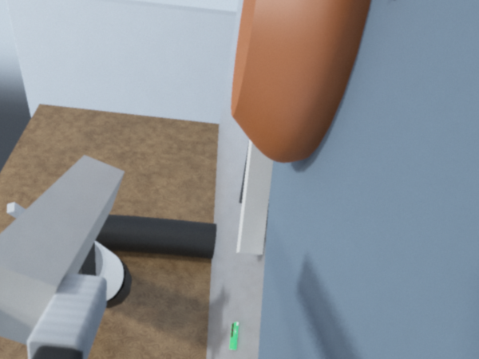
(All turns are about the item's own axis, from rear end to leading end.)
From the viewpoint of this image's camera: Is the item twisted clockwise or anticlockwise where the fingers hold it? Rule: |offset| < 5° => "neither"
Clockwise

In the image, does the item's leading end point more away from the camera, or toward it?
Away

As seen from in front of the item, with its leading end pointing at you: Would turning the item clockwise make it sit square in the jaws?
Yes
